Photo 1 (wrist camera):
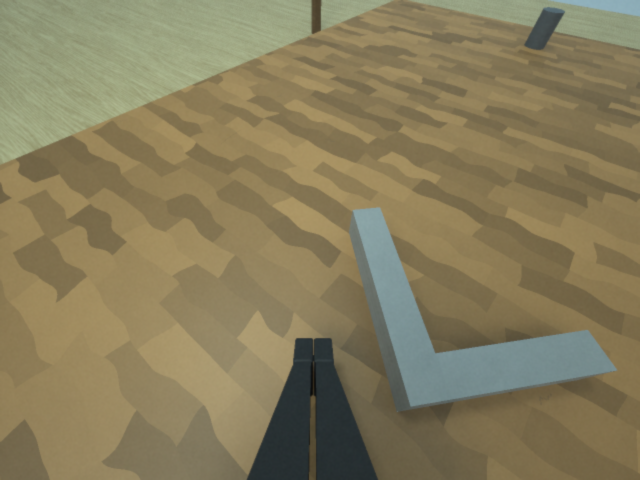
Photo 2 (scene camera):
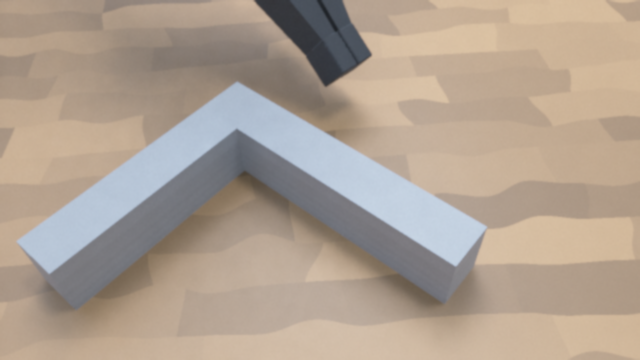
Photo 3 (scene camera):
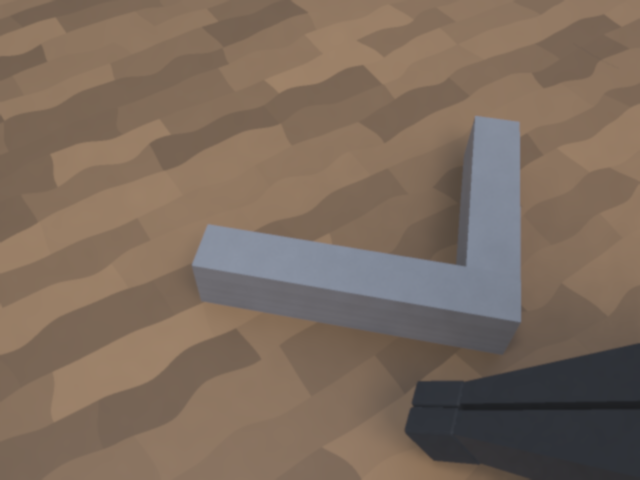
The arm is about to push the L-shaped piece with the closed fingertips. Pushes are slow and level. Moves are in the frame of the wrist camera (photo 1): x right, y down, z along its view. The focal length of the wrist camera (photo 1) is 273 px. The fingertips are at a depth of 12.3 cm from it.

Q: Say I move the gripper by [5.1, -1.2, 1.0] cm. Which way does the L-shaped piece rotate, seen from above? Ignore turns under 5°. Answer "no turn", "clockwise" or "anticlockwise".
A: no turn

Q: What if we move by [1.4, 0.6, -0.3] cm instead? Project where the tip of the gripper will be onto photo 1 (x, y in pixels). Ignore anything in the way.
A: [344, 371]
